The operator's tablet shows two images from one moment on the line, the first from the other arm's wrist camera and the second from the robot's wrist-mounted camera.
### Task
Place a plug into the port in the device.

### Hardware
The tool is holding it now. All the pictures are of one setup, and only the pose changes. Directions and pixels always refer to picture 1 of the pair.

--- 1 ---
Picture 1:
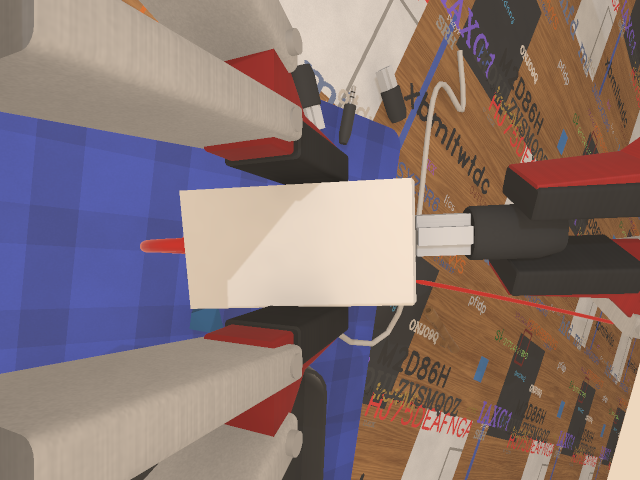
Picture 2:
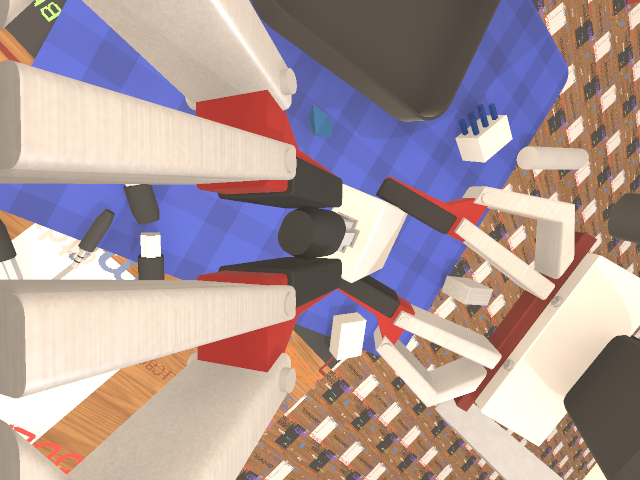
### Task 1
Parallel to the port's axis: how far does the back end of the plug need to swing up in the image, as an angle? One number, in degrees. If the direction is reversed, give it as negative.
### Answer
0.0

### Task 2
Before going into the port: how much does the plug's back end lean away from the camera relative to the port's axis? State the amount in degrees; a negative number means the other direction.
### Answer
0.0

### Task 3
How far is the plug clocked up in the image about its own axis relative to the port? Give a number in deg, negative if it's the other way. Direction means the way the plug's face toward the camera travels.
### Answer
0.0

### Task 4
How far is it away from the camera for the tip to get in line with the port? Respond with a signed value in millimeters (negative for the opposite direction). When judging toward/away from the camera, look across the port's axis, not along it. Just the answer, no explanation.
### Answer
0.2

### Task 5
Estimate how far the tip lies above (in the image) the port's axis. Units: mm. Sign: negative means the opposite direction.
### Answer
0.2
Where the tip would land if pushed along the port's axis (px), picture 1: [408, 235]
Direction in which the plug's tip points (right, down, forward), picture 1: [-0.99, 0.04, 0.11]

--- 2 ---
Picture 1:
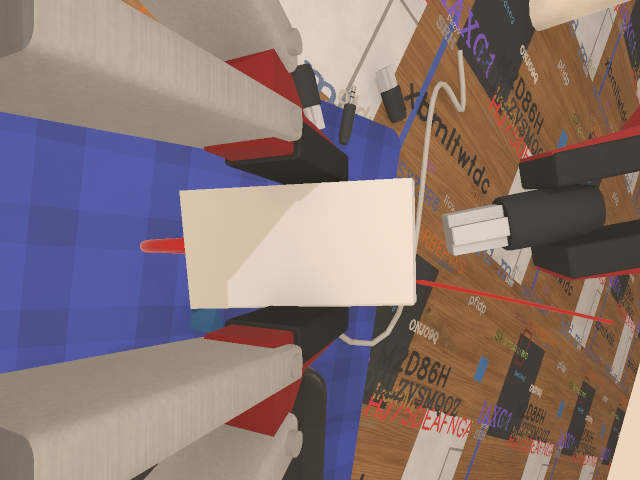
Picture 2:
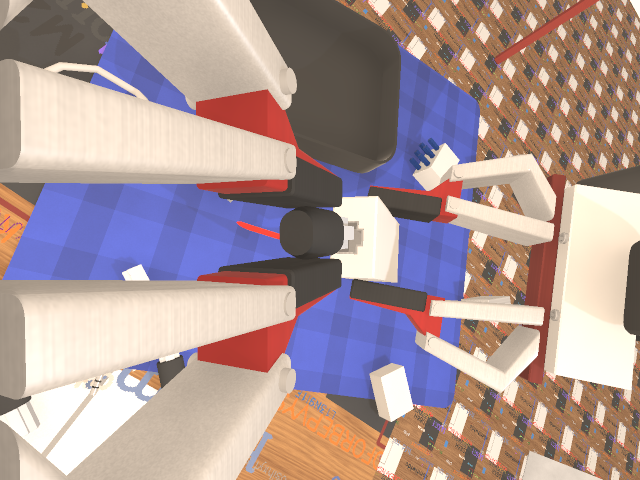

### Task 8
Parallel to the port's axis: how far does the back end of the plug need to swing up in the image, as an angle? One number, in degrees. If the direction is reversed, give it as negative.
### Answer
-9.1

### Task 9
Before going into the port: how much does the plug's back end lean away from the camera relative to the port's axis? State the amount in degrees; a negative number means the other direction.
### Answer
-0.8

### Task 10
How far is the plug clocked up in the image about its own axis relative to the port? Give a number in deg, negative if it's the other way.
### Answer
-0.5

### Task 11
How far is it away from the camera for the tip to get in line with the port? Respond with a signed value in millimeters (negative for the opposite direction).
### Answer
0.2

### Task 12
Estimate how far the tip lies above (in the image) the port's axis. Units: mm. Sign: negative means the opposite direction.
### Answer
0.0
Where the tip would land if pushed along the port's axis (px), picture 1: [408, 236]
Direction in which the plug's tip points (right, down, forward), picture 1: [-0.97, 0.19, 0.12]

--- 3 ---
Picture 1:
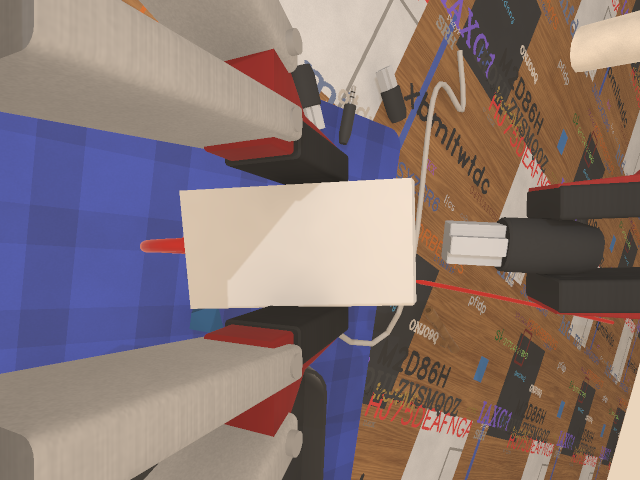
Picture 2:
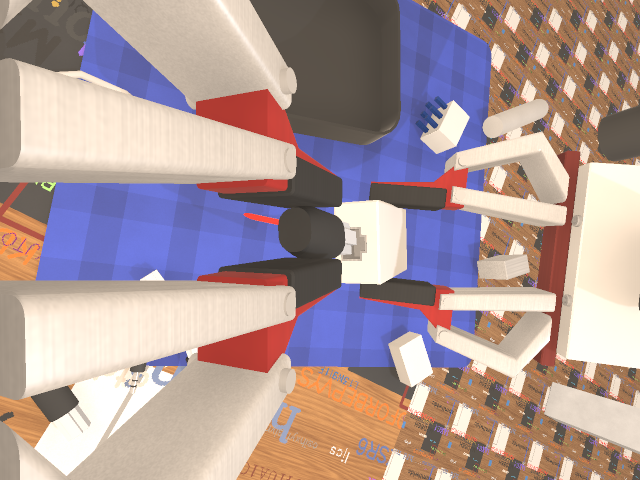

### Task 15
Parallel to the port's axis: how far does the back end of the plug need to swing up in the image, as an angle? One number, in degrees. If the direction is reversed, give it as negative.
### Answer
5.1

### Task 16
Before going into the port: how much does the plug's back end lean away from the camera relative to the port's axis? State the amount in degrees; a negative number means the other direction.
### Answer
0.3

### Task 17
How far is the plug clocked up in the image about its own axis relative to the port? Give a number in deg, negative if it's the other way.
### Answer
-4.4

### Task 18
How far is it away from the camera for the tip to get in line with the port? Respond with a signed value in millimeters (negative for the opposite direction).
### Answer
0.0

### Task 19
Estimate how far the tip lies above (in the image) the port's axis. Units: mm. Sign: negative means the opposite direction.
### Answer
-2.0
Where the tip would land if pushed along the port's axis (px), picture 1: [408, 242]
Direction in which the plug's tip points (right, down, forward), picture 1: [-0.99, -0.05, 0.10]

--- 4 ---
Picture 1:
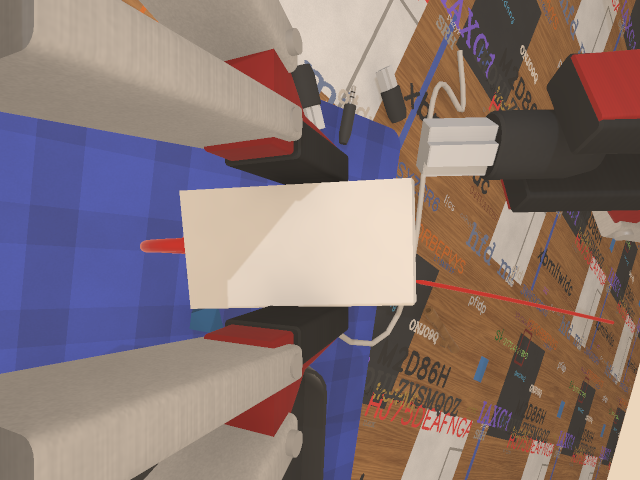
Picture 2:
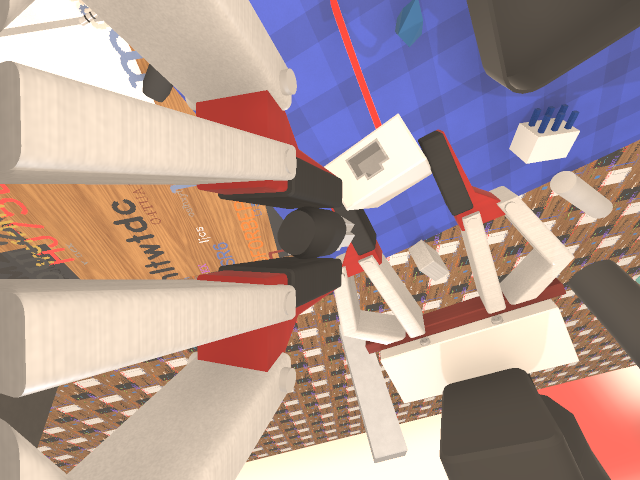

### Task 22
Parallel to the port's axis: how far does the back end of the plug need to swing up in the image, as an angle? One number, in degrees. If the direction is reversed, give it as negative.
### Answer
1.8

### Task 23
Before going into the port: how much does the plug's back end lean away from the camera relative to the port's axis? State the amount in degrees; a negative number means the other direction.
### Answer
5.0

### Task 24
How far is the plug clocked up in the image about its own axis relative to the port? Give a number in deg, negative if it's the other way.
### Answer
-28.4

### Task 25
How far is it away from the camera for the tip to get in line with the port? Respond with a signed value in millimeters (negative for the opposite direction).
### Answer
17.8

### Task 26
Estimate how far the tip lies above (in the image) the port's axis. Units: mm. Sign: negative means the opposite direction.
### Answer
22.8
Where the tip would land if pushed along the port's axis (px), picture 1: [419, 148]
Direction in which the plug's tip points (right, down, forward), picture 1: [-1.00, 0.02, 0.02]
